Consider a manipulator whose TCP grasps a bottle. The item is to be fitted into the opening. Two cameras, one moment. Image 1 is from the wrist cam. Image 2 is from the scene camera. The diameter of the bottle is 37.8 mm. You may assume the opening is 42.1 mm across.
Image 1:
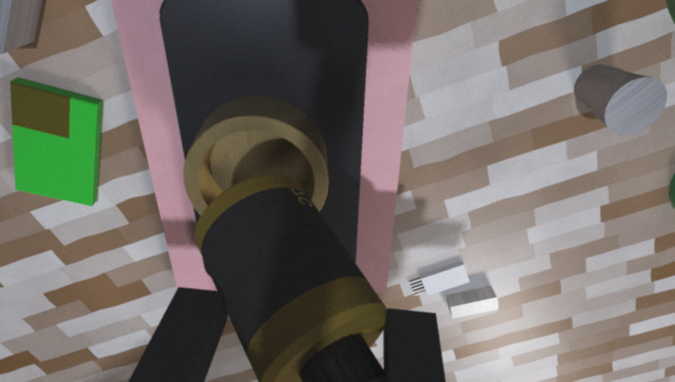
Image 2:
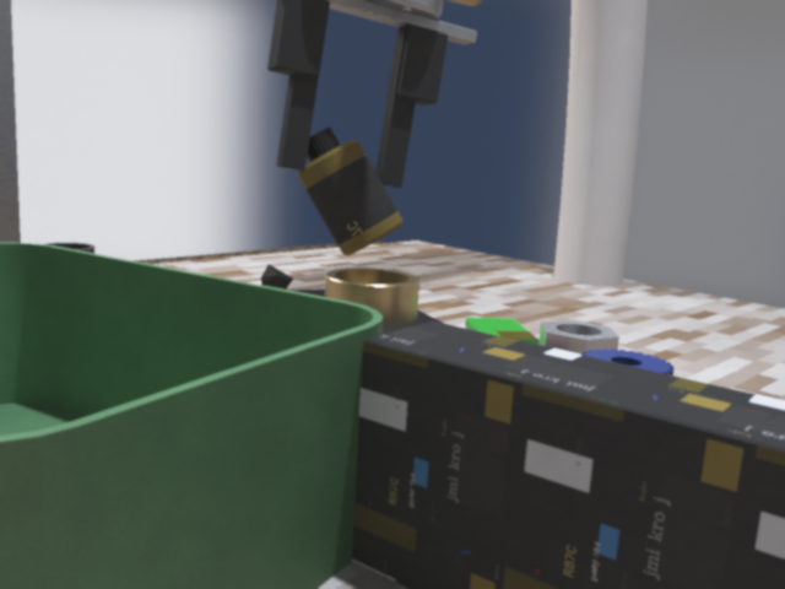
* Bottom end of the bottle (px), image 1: (250, 215)
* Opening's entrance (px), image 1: (256, 184)
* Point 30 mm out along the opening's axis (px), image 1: (246, 233)
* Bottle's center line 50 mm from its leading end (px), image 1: (326, 347)
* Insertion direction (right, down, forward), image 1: [-0.06, -0.51, 0.86]
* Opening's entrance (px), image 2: (372, 276)
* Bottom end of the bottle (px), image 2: (374, 240)
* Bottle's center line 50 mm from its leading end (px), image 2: (328, 160)
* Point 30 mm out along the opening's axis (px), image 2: (375, 222)
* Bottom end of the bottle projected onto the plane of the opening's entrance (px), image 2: (372, 276)
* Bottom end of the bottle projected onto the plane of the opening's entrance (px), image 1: (256, 184)

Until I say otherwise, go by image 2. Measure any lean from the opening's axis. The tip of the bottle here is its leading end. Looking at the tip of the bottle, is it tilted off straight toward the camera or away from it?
Toward

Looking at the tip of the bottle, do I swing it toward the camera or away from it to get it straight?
Away

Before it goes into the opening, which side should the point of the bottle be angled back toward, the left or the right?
It should be angled back toward the left.

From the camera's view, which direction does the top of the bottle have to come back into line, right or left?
Right

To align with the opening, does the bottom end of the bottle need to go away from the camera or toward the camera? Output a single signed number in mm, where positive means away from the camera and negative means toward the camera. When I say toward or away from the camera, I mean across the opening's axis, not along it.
-0.2

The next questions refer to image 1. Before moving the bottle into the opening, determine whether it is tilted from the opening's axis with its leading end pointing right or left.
Left
